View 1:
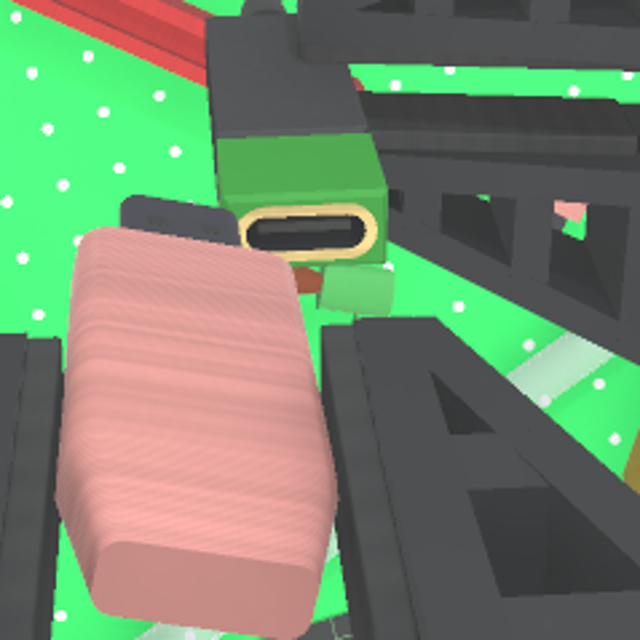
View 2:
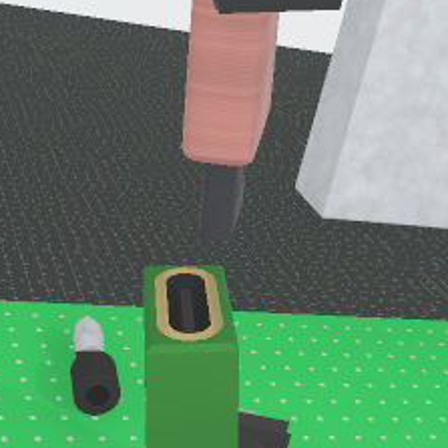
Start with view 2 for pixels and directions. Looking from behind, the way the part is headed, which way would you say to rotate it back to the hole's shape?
Counterclockwise.

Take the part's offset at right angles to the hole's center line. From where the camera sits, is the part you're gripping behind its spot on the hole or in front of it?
Behind

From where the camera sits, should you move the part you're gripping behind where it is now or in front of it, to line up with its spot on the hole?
In front

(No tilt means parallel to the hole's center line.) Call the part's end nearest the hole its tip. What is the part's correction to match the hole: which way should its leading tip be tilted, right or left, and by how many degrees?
Right, 4 degrees

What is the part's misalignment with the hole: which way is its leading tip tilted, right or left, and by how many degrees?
Left, 4 degrees

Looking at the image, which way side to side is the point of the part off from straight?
Left

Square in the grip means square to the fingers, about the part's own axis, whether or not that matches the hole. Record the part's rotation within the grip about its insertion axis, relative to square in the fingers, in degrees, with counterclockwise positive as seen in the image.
-13°

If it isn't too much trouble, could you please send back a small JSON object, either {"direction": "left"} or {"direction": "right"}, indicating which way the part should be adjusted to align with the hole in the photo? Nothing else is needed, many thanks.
{"direction": "left"}

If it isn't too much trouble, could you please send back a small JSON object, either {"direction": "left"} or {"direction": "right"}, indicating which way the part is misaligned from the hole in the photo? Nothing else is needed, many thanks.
{"direction": "right"}
